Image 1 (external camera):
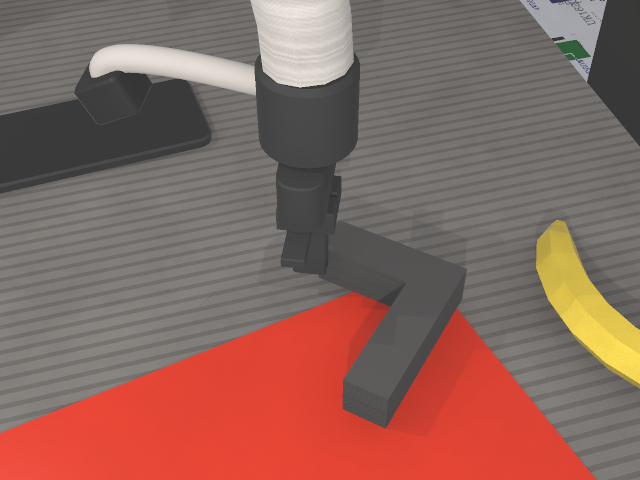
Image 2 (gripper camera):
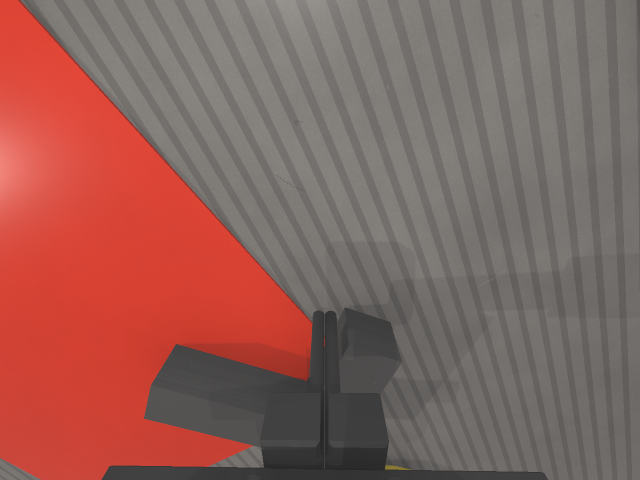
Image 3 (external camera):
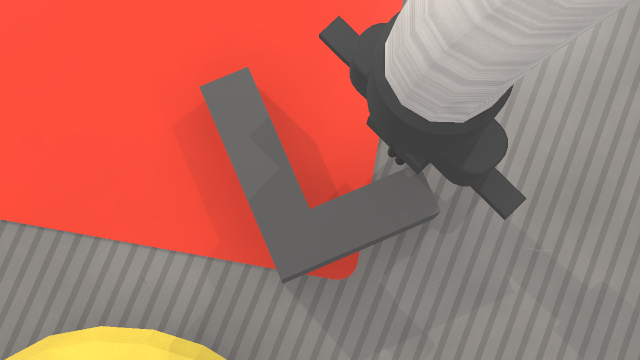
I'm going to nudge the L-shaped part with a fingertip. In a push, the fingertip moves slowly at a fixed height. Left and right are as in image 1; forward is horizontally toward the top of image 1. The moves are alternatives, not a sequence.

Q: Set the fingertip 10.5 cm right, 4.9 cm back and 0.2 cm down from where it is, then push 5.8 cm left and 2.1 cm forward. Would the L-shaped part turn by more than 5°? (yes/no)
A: no

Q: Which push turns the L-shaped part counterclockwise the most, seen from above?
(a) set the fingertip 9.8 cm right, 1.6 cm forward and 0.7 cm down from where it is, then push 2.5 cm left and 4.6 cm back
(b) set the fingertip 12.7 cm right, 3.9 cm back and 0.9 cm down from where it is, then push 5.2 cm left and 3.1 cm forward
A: (b)

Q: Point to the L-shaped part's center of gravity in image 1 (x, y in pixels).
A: (393, 309)

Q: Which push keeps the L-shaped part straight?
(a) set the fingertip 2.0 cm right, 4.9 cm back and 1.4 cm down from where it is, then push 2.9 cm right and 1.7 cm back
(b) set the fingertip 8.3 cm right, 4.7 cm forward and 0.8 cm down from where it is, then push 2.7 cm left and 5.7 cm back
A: (b)

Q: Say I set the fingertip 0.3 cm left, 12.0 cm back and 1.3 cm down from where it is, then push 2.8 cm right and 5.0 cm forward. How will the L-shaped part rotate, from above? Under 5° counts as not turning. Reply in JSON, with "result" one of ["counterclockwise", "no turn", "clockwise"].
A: {"result": "no turn"}
